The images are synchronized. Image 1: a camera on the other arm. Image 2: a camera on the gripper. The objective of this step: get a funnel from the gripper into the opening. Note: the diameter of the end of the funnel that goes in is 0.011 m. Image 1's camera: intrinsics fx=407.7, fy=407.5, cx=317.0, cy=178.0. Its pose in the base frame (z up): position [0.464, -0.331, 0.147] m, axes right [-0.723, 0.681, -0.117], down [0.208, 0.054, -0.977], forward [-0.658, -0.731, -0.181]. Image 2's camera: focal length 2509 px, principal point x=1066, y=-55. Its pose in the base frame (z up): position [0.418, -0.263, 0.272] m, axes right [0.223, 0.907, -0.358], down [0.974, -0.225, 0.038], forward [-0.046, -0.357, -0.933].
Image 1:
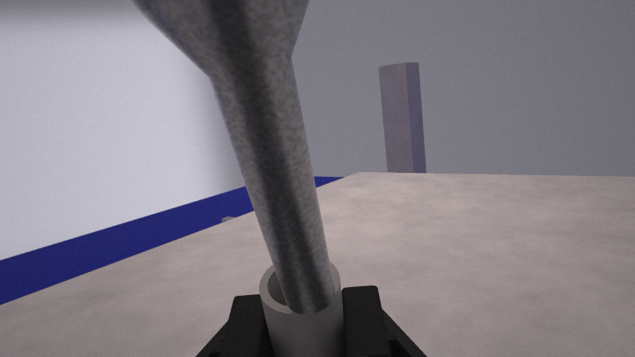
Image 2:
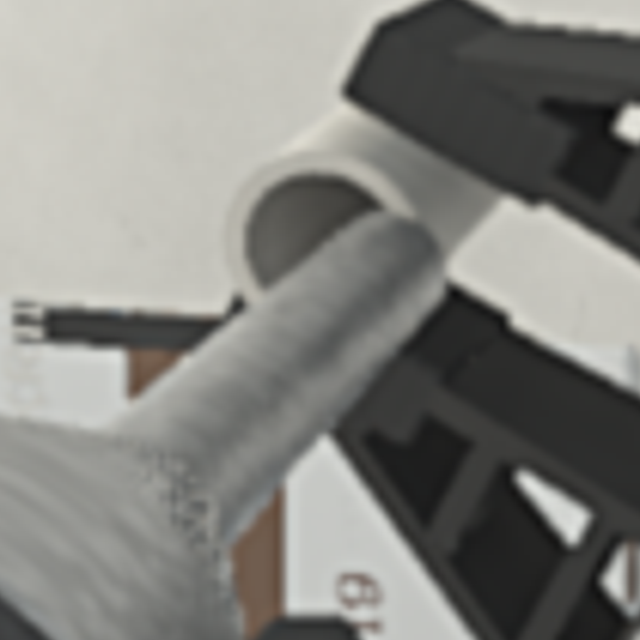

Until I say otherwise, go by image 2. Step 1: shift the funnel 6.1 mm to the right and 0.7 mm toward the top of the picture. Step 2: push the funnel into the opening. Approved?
No. That move goes the wrong way. Tilt the funnel's tail end 4° to the right and 4° toward the top of the picture, pivoting on its tip. Shift the funnel 6.1 mm to the left and 0.7 mm toward the top of the picture. Then push it straight in.
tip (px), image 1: x=310, y=294
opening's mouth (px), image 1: x=299, y=281
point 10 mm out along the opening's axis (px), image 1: x=292, y=240
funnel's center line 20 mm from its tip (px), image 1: x=285, y=199
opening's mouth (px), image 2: x=321, y=247
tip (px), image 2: x=391, y=266
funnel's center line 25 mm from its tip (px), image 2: x=247, y=407
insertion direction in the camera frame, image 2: [0.06, -0.19, 0.98]
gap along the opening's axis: 2.2 mm
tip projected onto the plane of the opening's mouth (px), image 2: x=400, y=257
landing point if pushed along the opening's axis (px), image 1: x=311, y=303

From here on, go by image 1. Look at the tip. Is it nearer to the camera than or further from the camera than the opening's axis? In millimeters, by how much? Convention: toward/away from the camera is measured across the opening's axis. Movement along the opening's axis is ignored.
nearer, 5.9 mm
